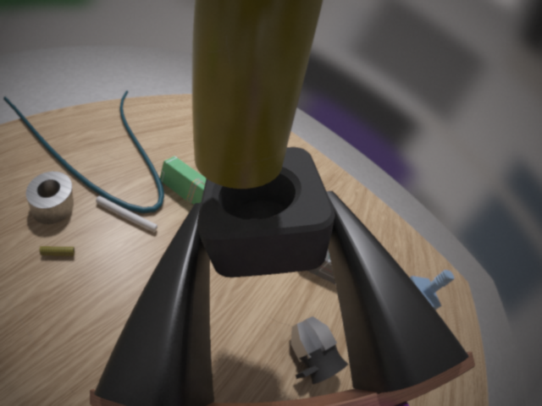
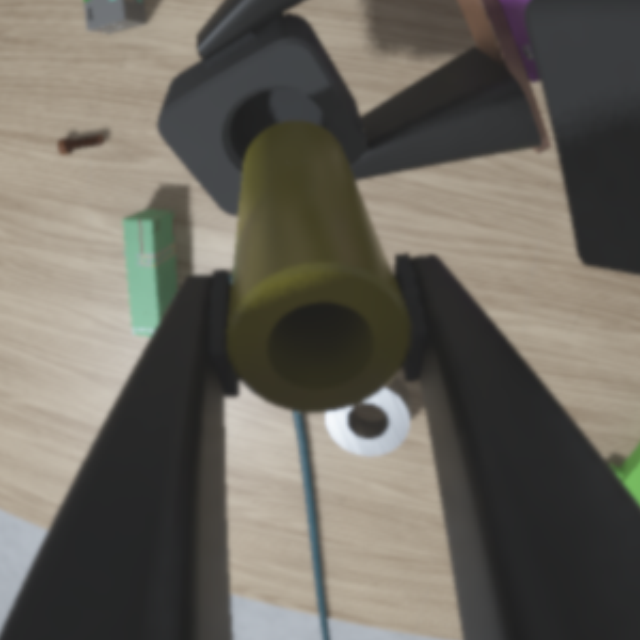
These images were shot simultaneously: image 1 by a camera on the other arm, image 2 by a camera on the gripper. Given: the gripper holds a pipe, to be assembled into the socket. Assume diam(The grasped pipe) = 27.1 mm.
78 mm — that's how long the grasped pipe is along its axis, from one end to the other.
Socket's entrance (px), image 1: (256, 187)
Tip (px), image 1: (238, 157)
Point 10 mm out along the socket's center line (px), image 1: (253, 163)
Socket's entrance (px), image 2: (278, 136)
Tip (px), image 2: (295, 170)
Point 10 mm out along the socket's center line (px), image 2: (279, 155)
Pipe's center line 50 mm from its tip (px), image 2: (307, 259)
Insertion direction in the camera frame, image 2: [-0.10, -0.68, 0.73]
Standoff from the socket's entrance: 14.1 mm
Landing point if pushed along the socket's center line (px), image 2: (293, 143)
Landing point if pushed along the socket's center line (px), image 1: (244, 192)
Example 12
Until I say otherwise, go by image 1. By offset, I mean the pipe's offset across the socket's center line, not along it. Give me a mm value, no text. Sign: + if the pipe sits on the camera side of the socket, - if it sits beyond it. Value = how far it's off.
2.1
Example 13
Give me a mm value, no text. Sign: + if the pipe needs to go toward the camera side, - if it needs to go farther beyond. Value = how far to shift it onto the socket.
-2.1
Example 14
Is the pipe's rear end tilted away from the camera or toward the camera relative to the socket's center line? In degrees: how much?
Toward, 8°
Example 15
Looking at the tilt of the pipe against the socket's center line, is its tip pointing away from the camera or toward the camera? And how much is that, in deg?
Away, 8°
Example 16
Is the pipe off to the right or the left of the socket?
It's off to the left.
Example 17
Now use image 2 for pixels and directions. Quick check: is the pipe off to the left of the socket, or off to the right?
It's off to the right.
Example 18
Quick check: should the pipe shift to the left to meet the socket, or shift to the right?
It should shift to the left.
